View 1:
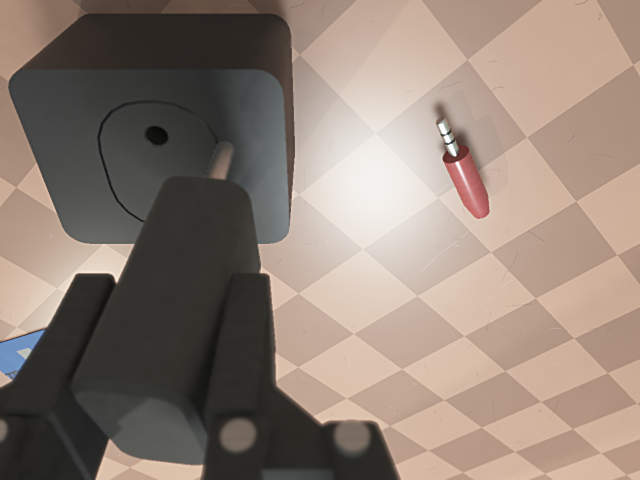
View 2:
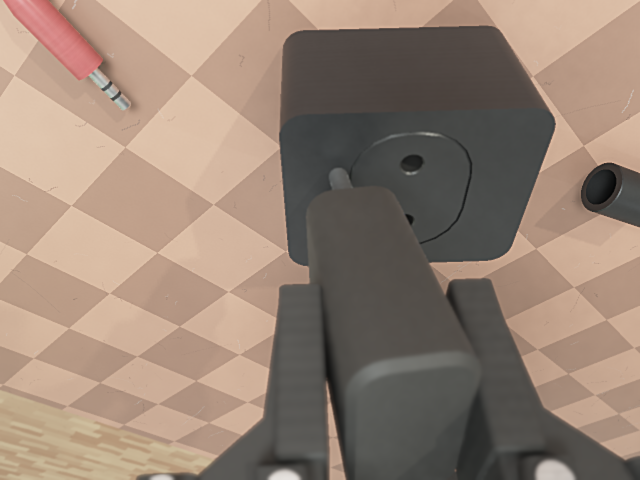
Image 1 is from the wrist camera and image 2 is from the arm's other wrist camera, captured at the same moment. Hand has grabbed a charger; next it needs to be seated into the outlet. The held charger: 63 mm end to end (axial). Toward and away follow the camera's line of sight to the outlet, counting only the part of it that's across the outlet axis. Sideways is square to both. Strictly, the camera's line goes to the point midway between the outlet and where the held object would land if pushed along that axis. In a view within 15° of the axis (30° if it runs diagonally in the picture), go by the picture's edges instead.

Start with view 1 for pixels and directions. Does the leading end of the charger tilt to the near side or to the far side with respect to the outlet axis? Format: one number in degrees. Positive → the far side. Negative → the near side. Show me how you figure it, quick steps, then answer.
If it were straight, the charger would be seen about 34° from end-on
It's seen about 45° from end-on
Its back end leans 45 - 34 = 11° to the far side, so its leading end points to the near side
Final answer: -11
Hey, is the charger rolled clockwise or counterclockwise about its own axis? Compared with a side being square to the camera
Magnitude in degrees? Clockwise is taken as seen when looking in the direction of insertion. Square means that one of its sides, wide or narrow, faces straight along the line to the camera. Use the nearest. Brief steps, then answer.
Across its leading end, its midline runs from (223, 177) to (240, 178)
Square to the camera, that would run from (223, 175) to (240, 180)
So it's rolled about 21° counterclockwise
Final answer: counterclockwise, 21°
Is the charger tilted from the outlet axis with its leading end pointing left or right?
right
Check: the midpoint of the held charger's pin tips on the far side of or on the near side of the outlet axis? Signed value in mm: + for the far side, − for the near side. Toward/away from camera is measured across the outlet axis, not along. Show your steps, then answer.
View 1: leading end at (232, 177), outlet at (164, 170)
View 2: leading end at (337, 209), outlet at (407, 195)
Let g be the gap along the axis, d the offset away from view 1's camera, and s the offset to the right in view 1
s ≈ 16.0 mm
In view 1 it looks -5.0 mm out along the axis: 0.58 g + 0.81 d - 0.08 s = -5.0
In view 2 it looks -0.5 mm out along the axis: 0.68 g - 0.57 d - 0.47 s = -0.5
Solving: g = 4.0 mm, d = -7.5 mm
Final answer: -7.5
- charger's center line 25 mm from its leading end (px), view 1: (206, 256)
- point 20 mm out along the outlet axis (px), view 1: (143, 218)
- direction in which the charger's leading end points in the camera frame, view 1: [0.11, -0.75, 0.65]
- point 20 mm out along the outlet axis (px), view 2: (420, 254)
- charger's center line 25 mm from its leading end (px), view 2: (358, 274)
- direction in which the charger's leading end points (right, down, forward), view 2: [-0.14, -0.58, 0.80]
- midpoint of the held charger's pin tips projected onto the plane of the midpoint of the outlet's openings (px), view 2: (337, 198)
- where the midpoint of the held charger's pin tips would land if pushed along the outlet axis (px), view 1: (234, 169)
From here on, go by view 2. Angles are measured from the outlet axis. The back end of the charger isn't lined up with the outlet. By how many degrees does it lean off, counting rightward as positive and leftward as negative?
+8°
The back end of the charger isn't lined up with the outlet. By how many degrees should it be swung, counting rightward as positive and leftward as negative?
-8°
